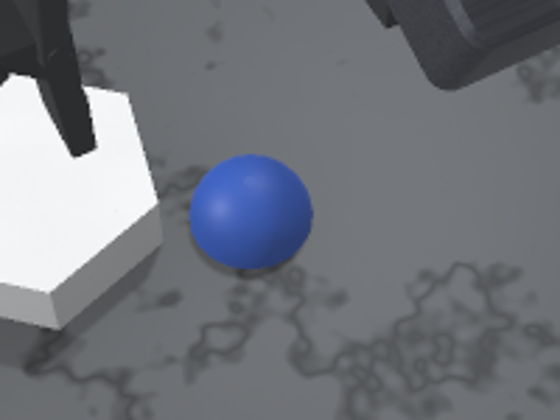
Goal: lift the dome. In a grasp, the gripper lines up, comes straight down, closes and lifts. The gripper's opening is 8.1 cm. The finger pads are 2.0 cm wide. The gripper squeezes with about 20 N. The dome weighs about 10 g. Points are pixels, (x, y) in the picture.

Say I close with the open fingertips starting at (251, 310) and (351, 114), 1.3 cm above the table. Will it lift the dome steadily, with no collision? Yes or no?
No
